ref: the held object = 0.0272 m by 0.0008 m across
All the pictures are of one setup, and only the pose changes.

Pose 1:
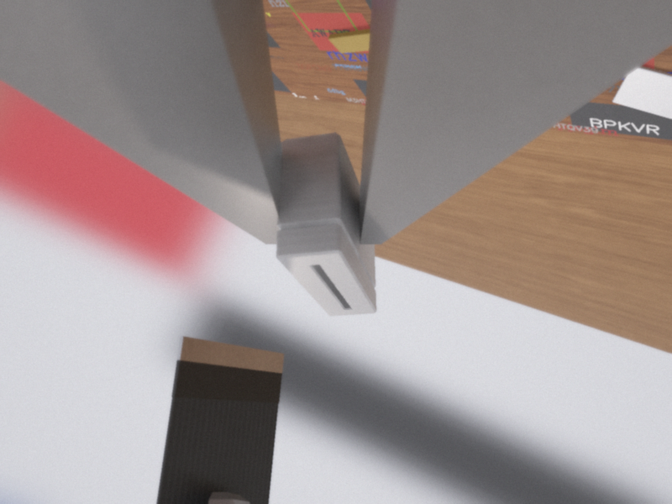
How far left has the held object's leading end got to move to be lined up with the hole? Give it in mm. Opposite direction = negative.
-18.0

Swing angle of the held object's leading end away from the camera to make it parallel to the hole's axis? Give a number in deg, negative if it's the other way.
+7

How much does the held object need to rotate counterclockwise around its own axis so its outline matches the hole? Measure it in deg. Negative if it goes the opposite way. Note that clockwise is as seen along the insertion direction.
-20

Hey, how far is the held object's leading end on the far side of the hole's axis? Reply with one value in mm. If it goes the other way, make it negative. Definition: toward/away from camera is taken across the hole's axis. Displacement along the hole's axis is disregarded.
+2.5
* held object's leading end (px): (237, 345)
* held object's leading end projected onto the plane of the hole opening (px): (241, 291)
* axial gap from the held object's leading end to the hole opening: 10.8 mm

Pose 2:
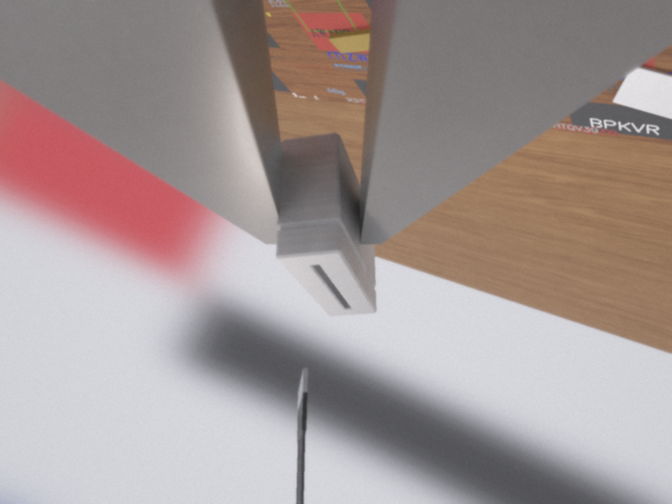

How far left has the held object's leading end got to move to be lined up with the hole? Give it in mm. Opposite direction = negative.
-5.8

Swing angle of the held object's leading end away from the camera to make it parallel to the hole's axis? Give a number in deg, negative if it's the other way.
-1

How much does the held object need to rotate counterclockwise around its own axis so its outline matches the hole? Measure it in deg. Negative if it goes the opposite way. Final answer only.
+19

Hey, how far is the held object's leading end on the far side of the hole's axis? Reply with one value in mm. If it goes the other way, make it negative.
+4.8
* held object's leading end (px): (302, 381)
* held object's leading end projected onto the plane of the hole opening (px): (304, 297)
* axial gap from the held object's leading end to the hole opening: 16.9 mm

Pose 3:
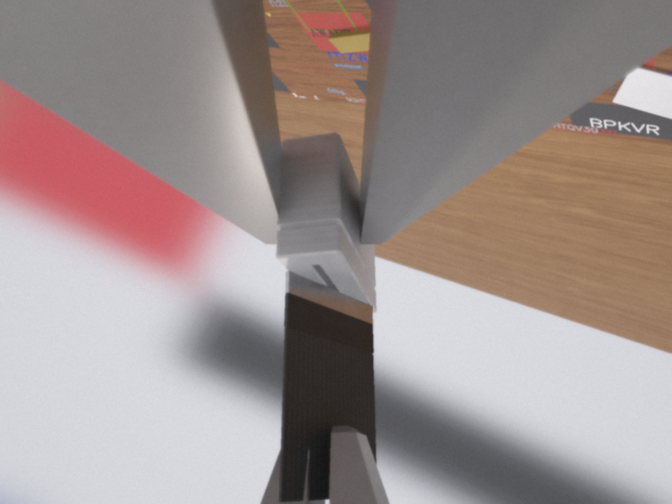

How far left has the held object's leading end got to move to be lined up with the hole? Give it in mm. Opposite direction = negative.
0.0

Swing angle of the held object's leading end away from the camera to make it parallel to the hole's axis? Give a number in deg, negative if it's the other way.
0

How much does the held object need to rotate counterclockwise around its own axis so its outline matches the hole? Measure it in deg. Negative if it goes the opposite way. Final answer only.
-23

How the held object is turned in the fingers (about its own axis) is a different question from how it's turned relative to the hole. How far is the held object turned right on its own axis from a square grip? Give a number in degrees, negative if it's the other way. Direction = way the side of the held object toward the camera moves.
-23

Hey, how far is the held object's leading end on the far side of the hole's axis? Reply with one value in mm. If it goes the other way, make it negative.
-0.2
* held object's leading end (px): (333, 290)
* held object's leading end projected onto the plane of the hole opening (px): (333, 289)
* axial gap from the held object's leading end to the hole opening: 0.1 mm

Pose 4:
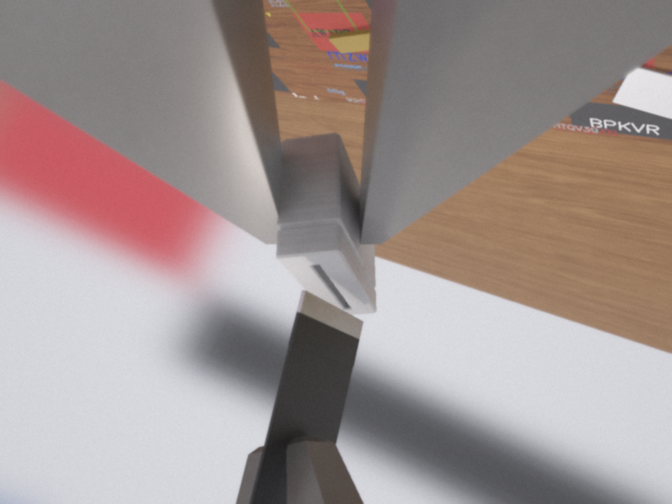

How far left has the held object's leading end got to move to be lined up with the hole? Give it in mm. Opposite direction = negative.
+0.5

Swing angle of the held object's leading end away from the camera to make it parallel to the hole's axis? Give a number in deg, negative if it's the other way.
+8

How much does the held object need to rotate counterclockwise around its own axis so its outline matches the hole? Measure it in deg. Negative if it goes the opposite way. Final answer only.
-11

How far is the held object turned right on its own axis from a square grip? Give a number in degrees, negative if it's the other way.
+8

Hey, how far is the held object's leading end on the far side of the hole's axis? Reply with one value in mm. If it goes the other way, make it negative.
+2.2
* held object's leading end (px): (336, 307)
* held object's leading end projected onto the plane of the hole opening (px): (336, 293)
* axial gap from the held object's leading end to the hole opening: 2.8 mm
